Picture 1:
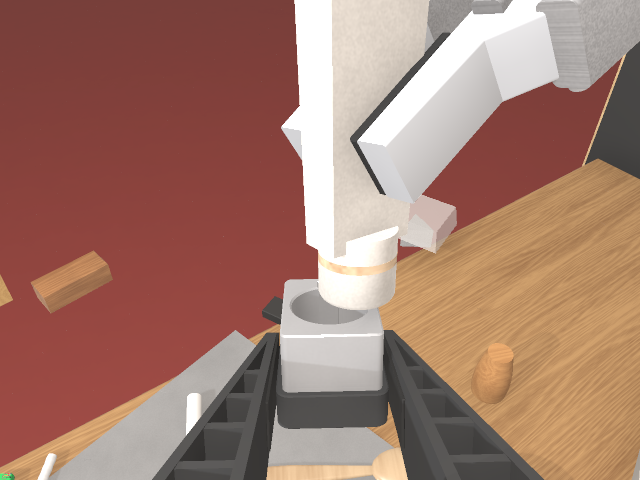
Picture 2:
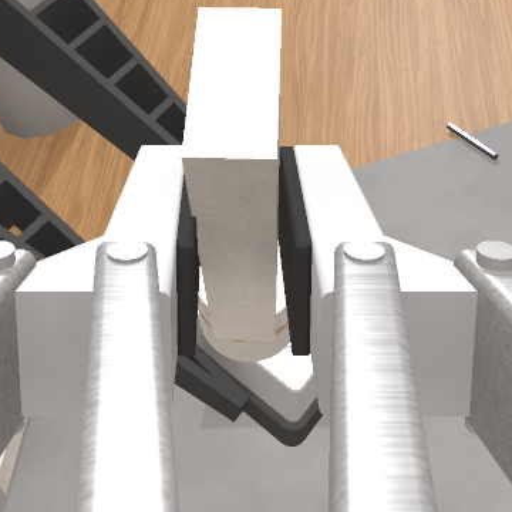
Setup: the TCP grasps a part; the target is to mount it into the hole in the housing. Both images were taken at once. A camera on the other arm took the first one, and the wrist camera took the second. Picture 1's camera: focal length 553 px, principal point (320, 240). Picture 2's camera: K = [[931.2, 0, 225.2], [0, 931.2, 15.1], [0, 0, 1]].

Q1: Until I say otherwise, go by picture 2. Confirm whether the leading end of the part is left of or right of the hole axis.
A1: Left
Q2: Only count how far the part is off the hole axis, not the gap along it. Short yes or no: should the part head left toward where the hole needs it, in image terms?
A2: No
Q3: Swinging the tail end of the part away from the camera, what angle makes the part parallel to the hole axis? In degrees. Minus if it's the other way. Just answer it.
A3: -1
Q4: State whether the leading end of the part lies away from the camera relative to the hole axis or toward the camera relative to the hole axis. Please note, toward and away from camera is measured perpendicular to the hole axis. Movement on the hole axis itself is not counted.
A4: Toward
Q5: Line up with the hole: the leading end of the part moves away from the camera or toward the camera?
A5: Away
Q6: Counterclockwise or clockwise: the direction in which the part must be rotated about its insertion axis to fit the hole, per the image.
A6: clockwise
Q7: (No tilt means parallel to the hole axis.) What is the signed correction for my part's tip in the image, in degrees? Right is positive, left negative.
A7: -2°
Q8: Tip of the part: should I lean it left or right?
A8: Left.
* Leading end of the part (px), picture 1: (356, 291)
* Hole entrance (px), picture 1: (330, 303)
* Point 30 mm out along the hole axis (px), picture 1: (328, 183)
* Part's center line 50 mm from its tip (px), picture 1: (361, 74)
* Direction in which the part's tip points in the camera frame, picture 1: [0.00, 0.92, 0.40]
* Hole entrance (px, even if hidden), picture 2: (272, 298)
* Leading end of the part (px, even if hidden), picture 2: (249, 314)
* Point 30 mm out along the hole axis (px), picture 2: (275, 215)
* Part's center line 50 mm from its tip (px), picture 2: (239, 156)
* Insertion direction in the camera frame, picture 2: [0.02, 0.68, 0.74]
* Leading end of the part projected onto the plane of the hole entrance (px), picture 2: (249, 322)
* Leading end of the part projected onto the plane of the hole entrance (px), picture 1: (356, 304)
